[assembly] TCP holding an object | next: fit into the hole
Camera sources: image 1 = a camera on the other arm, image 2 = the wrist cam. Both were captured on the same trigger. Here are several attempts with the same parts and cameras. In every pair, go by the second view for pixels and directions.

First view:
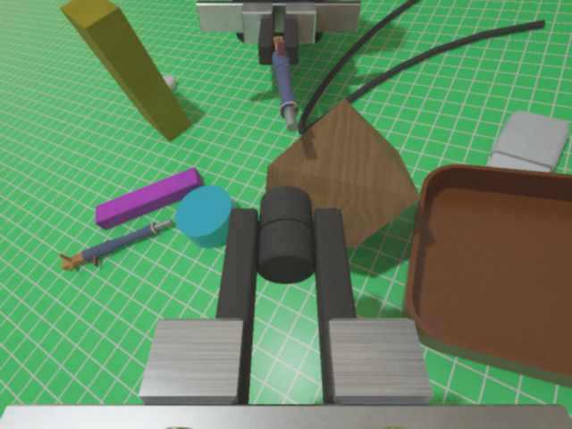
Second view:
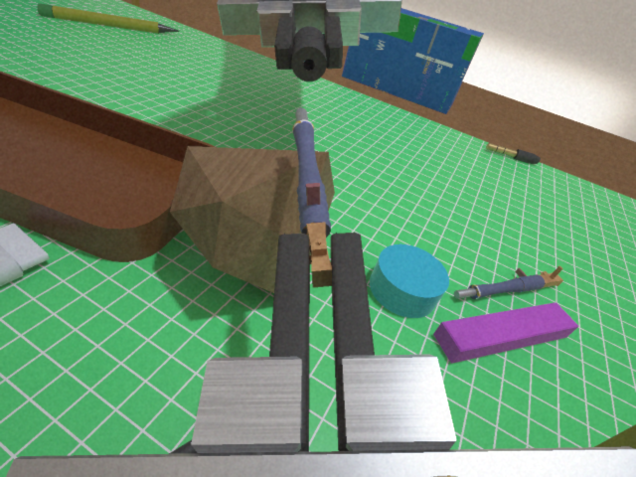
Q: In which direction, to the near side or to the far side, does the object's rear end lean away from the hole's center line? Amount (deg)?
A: 1 degree to the near side

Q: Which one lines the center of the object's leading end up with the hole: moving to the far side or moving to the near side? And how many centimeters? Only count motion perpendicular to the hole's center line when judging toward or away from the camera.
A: 0.03 cm to the near side

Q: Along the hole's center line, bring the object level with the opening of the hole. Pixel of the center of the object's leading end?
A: (303, 65)

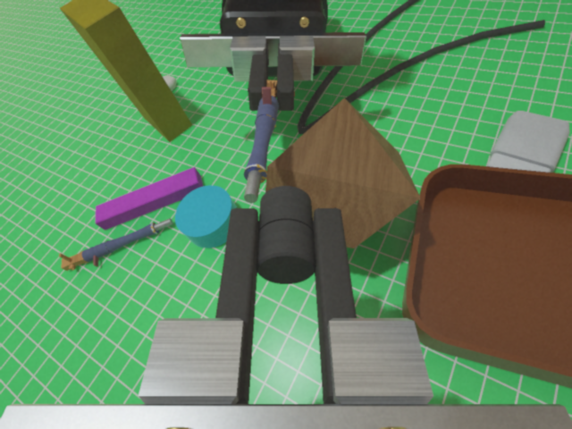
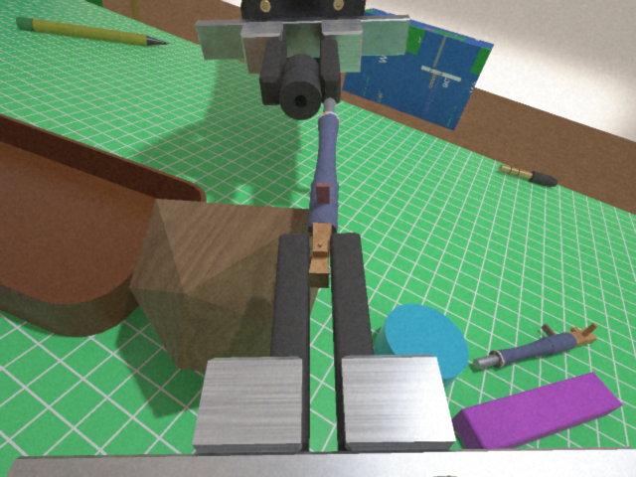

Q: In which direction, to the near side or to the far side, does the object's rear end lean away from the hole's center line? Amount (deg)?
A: 3 degrees to the far side

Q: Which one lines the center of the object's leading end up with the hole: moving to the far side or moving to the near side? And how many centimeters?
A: 0.04 cm to the far side

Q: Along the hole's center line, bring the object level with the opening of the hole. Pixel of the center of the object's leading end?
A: (329, 100)

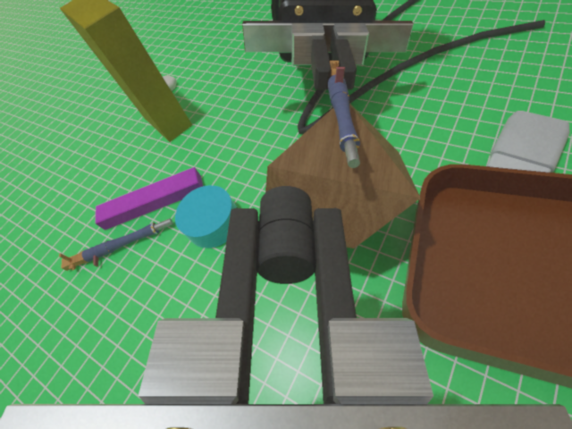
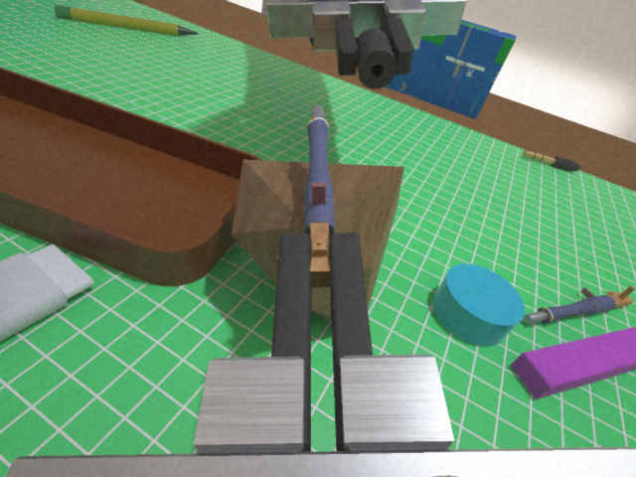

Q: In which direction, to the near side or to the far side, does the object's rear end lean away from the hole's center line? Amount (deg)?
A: 1 degree to the far side

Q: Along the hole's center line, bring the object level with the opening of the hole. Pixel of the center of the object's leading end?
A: (317, 81)

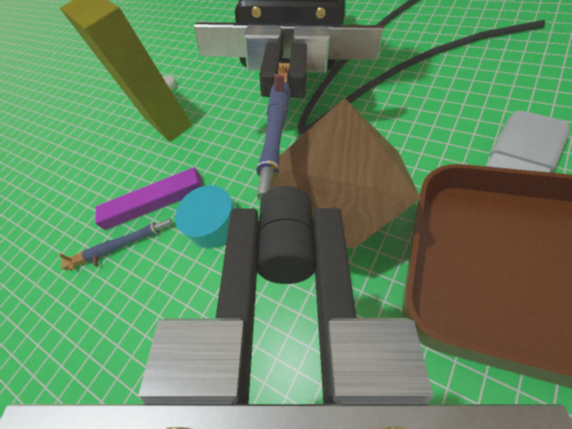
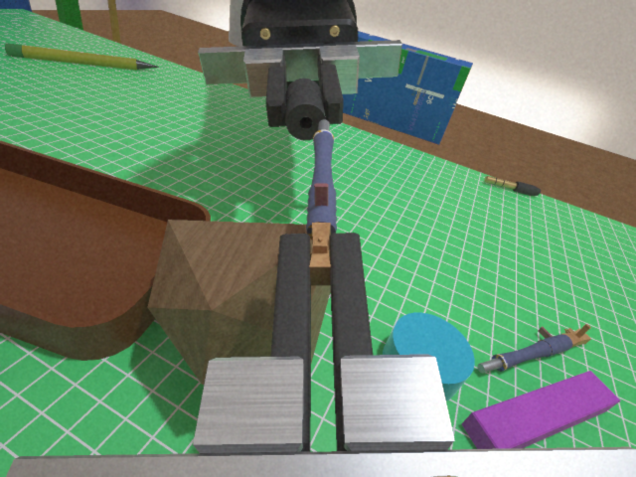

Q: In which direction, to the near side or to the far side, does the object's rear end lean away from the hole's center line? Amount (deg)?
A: 3 degrees to the near side

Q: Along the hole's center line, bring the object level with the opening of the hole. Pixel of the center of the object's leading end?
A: (323, 121)

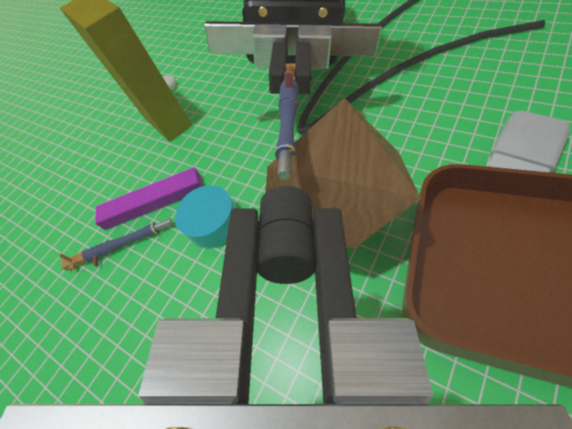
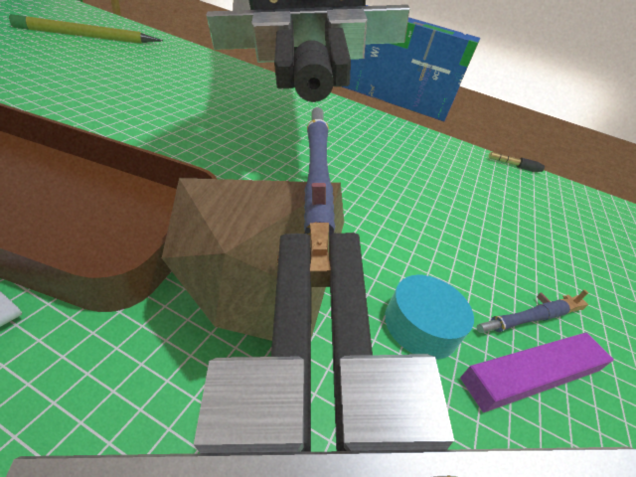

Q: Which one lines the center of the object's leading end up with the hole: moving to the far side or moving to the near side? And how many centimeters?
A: 0.32 cm to the near side

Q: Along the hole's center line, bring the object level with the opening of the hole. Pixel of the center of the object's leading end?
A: (315, 91)

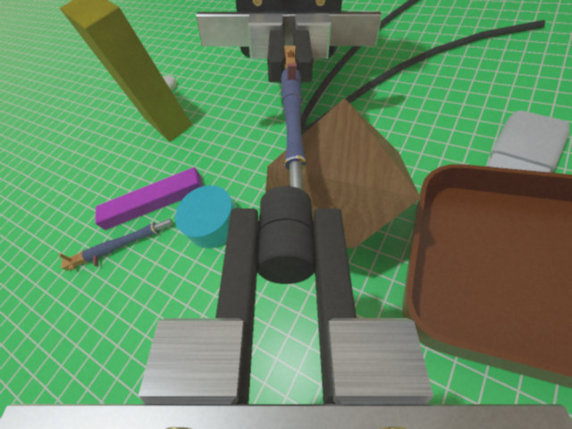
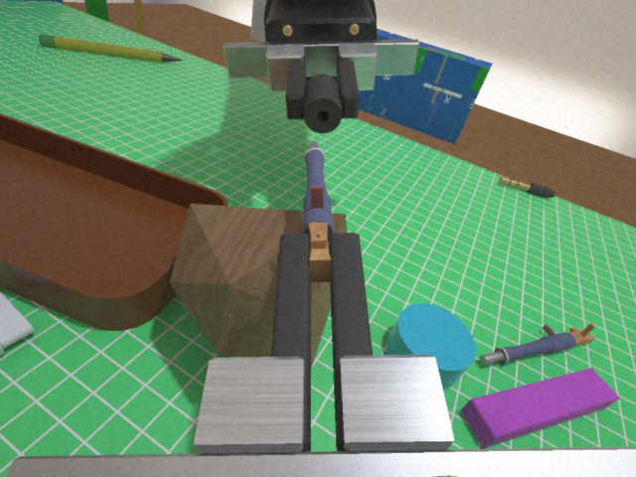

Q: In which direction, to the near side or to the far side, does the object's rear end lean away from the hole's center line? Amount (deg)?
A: 11 degrees to the near side

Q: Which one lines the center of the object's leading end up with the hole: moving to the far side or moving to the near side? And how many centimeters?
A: 0.64 cm to the near side

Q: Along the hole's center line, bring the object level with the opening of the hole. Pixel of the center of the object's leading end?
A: (313, 130)
